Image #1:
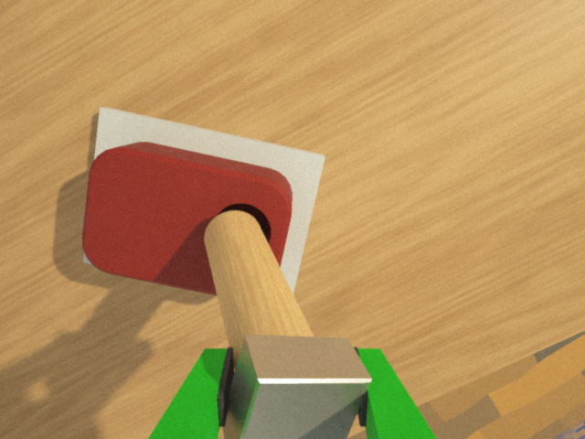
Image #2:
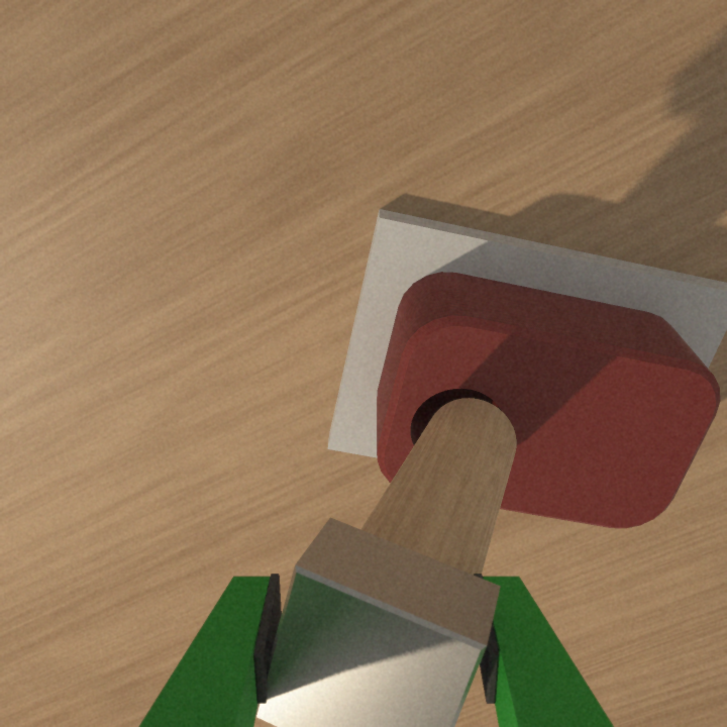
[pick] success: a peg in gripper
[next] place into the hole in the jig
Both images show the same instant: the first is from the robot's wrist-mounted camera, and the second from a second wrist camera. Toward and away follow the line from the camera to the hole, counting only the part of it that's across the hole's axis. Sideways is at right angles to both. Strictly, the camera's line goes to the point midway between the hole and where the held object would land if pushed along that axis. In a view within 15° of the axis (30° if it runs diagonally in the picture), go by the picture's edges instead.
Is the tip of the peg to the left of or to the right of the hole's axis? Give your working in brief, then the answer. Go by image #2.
Tip at (470, 441), hole at (457, 429)
Gap along the axis ≈ 5.0 mm
Pushed straight in, it lands at (468, 429)
Its miss has a component of 10.6 px right
Scale that way ≈ 4.36 px/mm
Offset = 10.6 / 4.36 = 2.4 mm
=> Right

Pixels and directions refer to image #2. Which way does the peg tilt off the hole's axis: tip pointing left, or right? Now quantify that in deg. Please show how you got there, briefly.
Tip at (470, 441)
50 mm back along its center line: (421, 550)
If it were straight, that would be at (506, 610)
The difference has a component of 70.9 px left
At about 6.13 px/mm, that's 70.9 / 6.13 = 11.6 mm
Its back end leans asin(11.6 / 50) = 13° that way, so its tip points right
=> Right, 13°

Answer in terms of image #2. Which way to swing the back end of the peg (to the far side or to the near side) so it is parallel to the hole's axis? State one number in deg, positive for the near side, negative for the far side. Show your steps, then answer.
Tip at (470, 441)
50 mm back along its center line: (421, 550)
If it were straight, that would be at (506, 610)
The difference has a component of 58.7 px to the near side
At about 4.58 px/mm, that's 58.7 / 4.58 = 12.8 mm
Its back end leans asin(12.8 / 50) = 15° that way, so its tip points to the far side
=> -15
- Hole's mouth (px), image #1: (241, 232)
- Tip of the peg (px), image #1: (233, 236)
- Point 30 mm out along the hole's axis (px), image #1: (230, 259)
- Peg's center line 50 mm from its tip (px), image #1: (264, 323)
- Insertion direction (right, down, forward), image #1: [0.00, -0.24, 0.97]
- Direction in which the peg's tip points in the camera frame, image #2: [0.28, -0.26, 0.92]
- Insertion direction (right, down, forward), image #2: [0.00, -0.47, 0.88]
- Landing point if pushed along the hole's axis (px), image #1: (234, 232)
